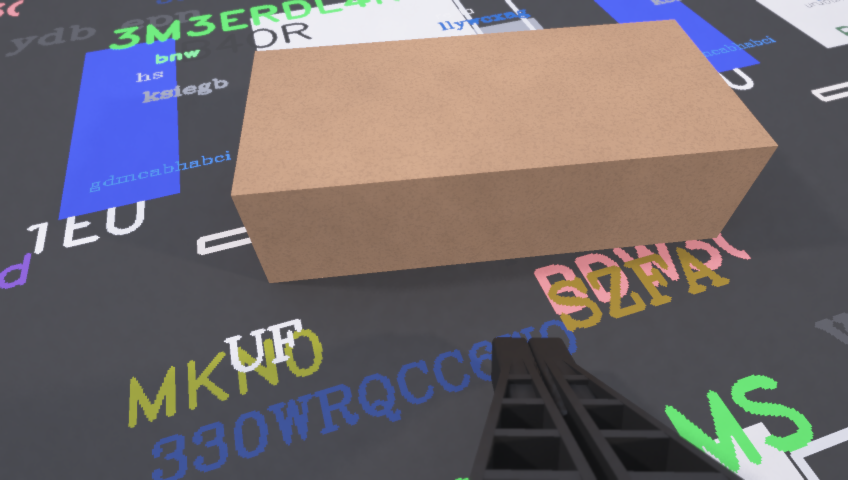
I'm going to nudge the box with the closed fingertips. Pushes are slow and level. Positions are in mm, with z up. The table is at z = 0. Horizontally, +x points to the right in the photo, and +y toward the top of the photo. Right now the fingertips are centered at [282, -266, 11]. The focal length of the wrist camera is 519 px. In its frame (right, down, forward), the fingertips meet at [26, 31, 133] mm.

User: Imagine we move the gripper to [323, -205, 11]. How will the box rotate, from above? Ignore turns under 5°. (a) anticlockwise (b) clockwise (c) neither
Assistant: a

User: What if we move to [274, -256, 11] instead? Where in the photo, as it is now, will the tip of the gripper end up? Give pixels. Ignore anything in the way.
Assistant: [493, 325]

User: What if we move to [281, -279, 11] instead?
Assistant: [531, 409]

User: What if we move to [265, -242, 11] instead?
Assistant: [456, 282]

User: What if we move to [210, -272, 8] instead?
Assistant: [245, 388]

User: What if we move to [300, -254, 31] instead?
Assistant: [606, 278]
